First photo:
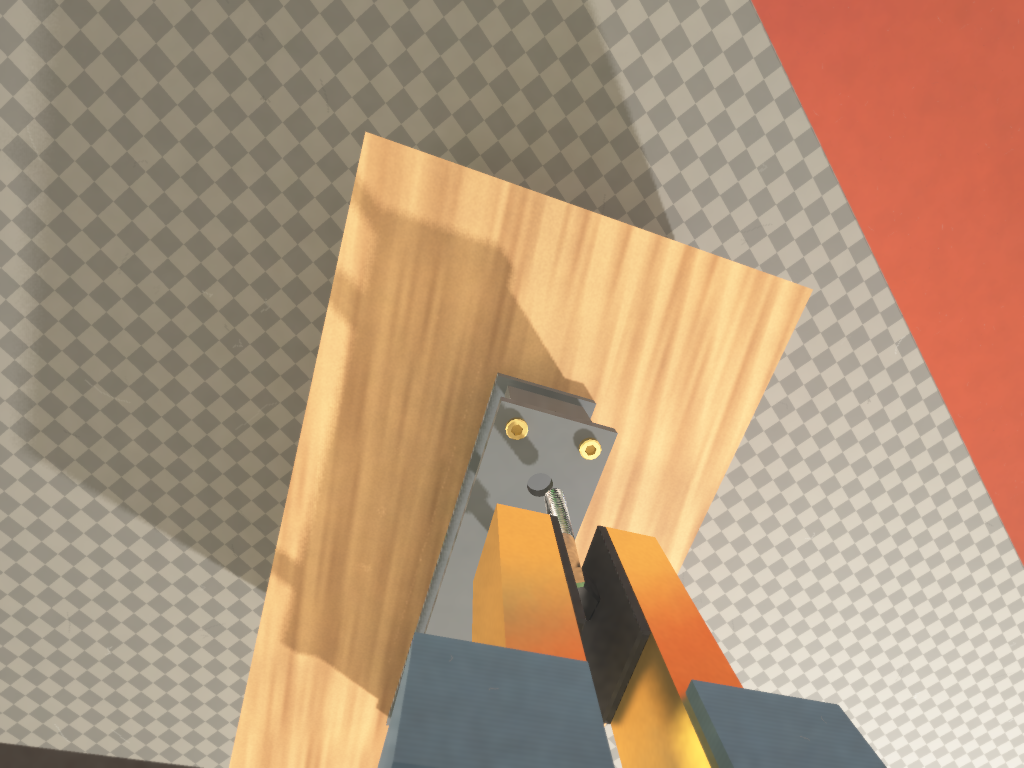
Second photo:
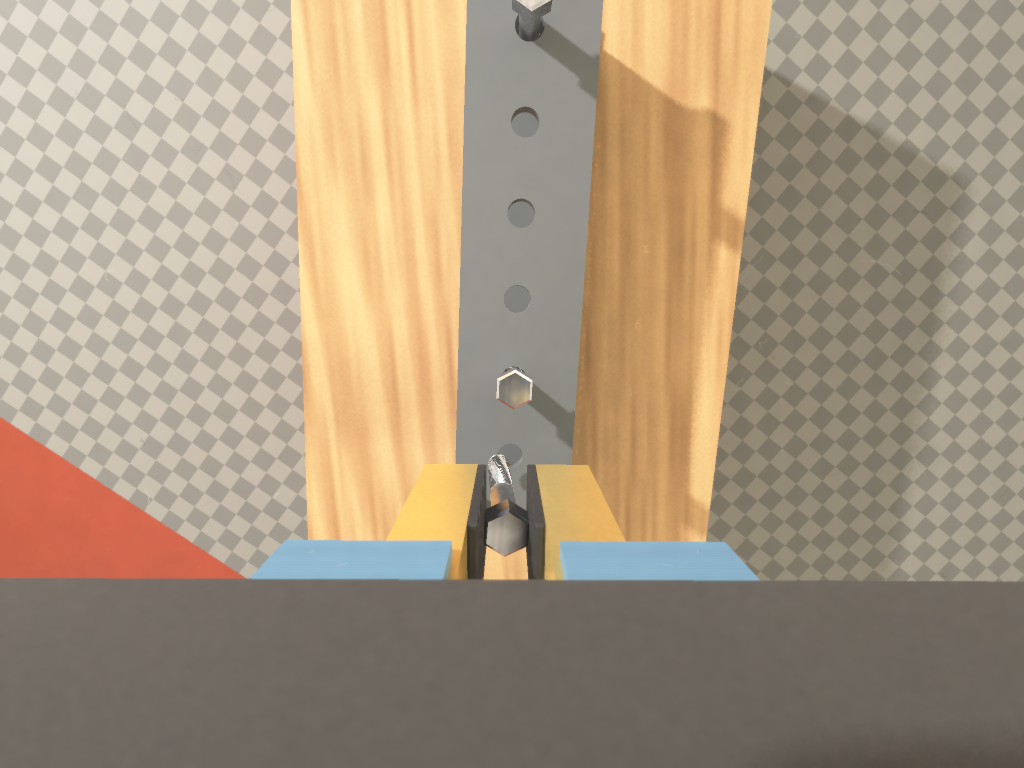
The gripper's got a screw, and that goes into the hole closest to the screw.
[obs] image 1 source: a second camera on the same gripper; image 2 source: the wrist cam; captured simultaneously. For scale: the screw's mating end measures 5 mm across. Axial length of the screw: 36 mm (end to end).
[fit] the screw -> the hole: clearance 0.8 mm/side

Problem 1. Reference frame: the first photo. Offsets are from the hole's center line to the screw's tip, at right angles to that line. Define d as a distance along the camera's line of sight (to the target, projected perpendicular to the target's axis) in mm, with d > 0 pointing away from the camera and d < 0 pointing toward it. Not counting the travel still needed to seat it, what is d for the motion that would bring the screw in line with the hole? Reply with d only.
-1.3
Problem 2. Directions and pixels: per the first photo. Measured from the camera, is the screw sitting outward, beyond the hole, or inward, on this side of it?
Outward
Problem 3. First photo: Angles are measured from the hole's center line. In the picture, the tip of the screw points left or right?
right
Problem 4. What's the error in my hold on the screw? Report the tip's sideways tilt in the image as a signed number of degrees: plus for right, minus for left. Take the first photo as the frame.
3°
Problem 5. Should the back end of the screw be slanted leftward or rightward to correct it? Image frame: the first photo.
It should be slanted rightward.
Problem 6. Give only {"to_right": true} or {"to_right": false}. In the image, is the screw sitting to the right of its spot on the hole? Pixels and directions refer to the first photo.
{"to_right": true}
